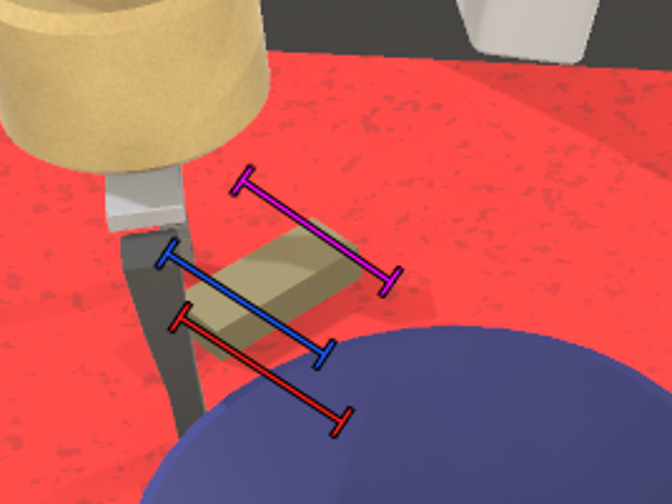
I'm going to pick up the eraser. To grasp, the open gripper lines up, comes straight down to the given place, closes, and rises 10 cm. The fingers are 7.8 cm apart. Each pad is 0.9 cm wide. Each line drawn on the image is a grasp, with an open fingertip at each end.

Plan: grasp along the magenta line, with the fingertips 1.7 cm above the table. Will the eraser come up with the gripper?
No
